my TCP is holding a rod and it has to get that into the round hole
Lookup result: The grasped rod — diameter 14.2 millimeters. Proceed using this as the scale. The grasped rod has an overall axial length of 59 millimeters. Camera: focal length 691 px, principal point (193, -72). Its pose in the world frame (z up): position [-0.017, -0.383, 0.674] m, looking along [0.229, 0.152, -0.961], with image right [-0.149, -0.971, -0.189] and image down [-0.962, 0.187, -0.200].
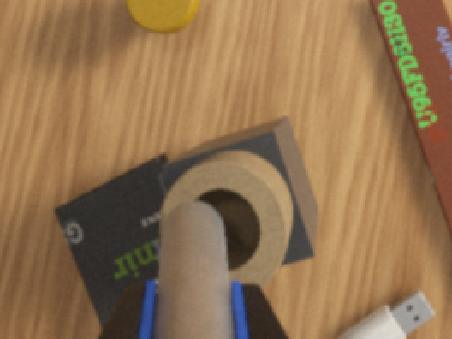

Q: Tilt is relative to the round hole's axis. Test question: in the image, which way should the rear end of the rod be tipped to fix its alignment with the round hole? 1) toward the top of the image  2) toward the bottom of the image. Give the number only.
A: 1
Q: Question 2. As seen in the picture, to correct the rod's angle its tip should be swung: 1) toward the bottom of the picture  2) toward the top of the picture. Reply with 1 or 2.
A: 1
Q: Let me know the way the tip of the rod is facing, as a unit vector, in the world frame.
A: [0.23, 0.15, -0.96]
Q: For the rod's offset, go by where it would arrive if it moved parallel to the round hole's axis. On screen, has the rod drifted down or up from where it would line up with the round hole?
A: Up
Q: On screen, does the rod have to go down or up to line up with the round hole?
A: Down
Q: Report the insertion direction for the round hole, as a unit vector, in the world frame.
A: [0.00, 0.00, -1.00]
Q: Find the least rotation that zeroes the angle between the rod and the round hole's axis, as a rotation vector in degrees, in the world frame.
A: [-9, 13, 0]
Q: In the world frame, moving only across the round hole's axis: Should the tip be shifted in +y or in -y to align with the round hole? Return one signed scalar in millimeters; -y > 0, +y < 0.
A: 6
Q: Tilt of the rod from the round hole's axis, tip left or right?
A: left
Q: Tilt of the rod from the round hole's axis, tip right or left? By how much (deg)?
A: left, 11 degrees
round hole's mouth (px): (221, 229)
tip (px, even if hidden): (193, 227)
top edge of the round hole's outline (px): (221, 188)
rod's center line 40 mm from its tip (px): (193, 325)
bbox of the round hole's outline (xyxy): [184, 188, 260, 271]
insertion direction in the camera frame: [0.19, 0.20, 0.96]
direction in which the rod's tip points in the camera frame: [0.00, 0.00, 1.00]
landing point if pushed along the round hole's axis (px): (195, 225)
